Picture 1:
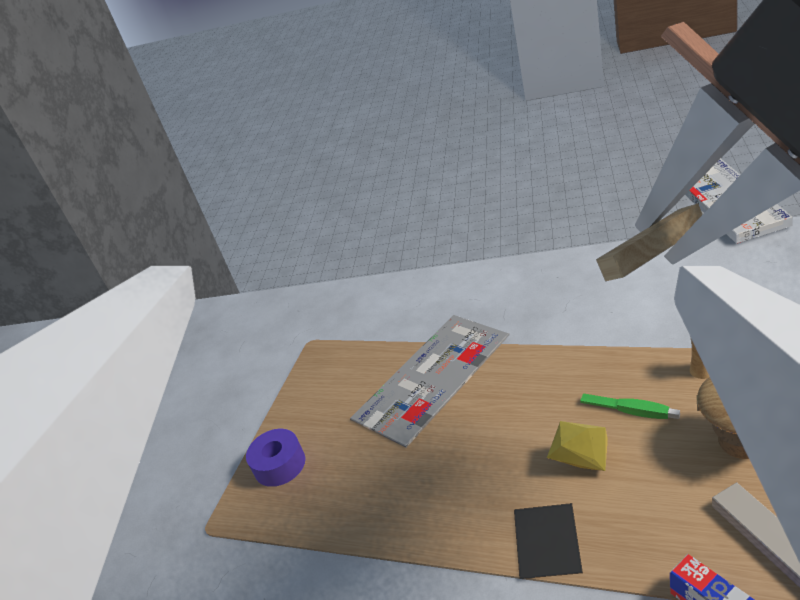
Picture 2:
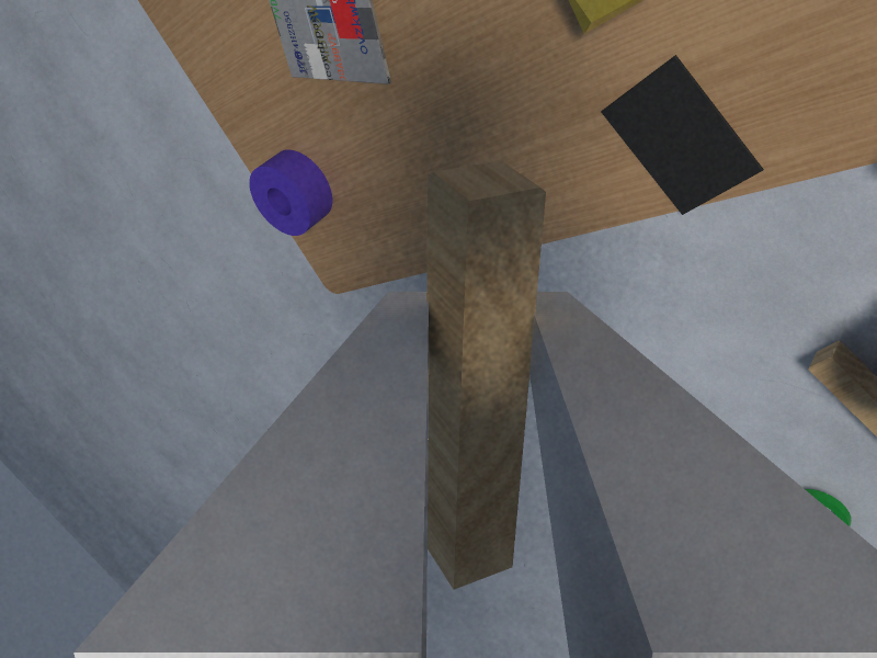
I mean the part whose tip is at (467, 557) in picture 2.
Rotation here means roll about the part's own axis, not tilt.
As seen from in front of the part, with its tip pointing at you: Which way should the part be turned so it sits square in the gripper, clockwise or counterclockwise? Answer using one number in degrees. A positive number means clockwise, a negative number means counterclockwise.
-26
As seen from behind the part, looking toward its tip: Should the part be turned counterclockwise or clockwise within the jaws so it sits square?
Clockwise
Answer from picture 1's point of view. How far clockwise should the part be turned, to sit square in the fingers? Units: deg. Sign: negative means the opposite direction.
-26
